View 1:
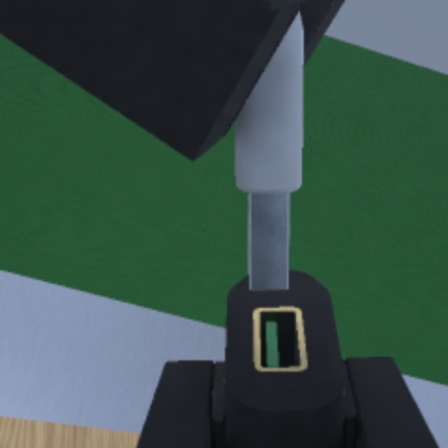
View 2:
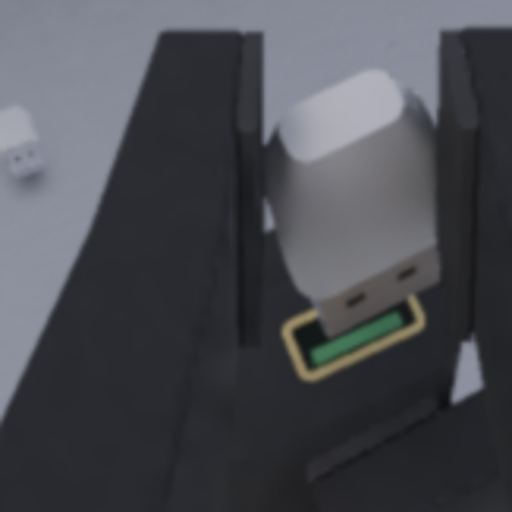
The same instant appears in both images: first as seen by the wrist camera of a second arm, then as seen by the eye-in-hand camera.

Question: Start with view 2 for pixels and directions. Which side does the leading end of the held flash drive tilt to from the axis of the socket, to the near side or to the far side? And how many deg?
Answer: 3.3° to the far side
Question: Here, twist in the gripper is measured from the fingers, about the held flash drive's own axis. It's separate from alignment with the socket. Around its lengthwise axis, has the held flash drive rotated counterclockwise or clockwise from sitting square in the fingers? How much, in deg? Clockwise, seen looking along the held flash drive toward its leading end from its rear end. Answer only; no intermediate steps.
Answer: 23.5° counterclockwise
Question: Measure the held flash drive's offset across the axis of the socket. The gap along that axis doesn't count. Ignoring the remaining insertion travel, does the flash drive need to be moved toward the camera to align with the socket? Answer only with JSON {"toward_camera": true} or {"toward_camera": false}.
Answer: {"toward_camera": false}
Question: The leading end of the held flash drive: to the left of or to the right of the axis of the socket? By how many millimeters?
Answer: 1.9 mm right
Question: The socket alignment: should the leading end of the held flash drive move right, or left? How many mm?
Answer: 1.9 mm left
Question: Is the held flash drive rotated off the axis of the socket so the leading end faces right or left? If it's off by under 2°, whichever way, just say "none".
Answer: Right
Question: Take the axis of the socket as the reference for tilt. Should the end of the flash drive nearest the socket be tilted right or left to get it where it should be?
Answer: left
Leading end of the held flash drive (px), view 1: (267, 270)
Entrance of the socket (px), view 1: (279, 337)
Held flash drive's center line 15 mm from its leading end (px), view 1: (267, 150)
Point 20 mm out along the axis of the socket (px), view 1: (279, 194)
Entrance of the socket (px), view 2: (354, 325)
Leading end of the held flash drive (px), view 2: (375, 288)
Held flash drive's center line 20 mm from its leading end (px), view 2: (357, 199)
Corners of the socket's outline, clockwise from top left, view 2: (289, 329), (398, 279), (418, 322), (307, 374)
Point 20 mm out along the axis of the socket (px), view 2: (360, 234)
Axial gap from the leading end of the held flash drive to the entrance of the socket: 10.5 mm
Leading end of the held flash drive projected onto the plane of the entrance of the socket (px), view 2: (372, 334)
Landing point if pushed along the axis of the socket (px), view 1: (267, 344)
